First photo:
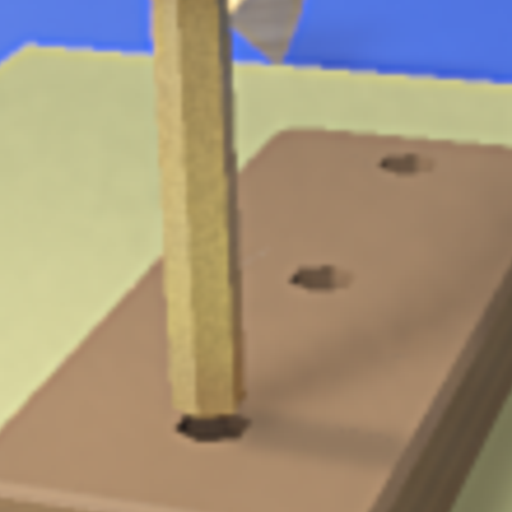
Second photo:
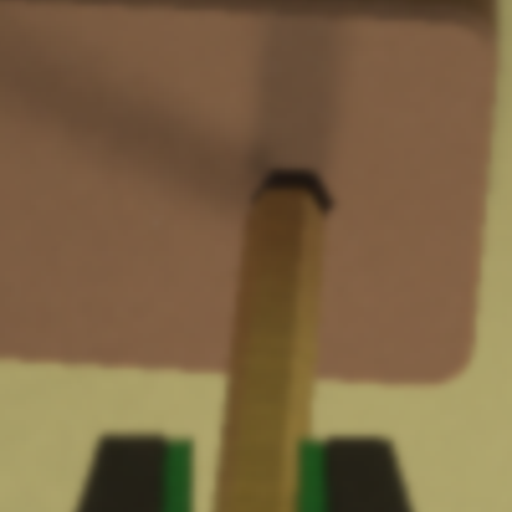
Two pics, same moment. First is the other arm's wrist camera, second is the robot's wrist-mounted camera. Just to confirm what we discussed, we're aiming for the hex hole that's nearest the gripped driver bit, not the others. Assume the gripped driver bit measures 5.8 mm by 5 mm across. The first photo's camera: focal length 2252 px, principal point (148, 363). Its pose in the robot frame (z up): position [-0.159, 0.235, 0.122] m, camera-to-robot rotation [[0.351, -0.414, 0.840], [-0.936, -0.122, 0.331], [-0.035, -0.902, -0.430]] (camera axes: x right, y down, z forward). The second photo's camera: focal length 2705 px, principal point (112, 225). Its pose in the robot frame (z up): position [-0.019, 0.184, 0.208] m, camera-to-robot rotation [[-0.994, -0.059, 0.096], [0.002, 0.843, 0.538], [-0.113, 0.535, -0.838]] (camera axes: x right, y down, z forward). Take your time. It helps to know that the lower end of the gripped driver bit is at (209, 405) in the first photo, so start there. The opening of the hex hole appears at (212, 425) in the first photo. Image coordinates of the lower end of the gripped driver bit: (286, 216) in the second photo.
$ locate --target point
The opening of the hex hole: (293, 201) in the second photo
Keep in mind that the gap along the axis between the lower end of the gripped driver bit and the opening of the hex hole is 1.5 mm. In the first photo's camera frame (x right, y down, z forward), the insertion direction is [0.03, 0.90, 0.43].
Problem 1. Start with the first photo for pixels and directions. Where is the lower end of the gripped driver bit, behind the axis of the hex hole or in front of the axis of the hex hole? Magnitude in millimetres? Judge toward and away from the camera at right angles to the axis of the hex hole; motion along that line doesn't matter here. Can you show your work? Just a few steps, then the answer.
The first photo: leading end at (209, 405), hex hole at (212, 425)
The second photo: leading end at (286, 216), hex hole at (293, 201)
Let g be the gap along the axis, d the offset away from the first photo's camera, and s the offset to the right in the first photo
s ≈ -0.2 mm
In the first photo it looks 1.6 mm out along the axis: 0.89 g + 0.46 d = 1.6
In the second photo it looks -0.4 mm across the axis (right is positive): -0.92 d - 0.39 s = -0.4
Solving: g = 1.5 mm, d = 0.5 mm
So: Behind, 0.5 mm

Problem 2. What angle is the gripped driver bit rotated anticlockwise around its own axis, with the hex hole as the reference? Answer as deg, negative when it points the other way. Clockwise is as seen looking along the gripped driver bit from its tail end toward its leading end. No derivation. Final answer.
1

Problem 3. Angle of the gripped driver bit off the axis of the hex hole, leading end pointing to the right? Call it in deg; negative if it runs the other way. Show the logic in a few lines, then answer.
Leading end at (209, 405)
30 mm back along its center line: (191, 29)
If it were straight, that would be at (199, 28)
The difference has a component of 7.8 px to the left
At about 14.04 px/mm, that's 7.8 / 14.04 = 0.6 mm
Its tail end leans asin(0.6 / 30) = 1° that way, so its leading end points to the right
So: 1
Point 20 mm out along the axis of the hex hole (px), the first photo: (206, 182)
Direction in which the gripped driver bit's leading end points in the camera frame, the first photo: [0.05, 0.90, 0.43]
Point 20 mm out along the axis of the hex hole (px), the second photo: (275, 361)
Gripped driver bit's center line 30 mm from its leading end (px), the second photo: (261, 479)
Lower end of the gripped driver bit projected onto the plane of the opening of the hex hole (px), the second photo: (287, 205)
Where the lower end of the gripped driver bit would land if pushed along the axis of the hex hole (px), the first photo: (209, 422)
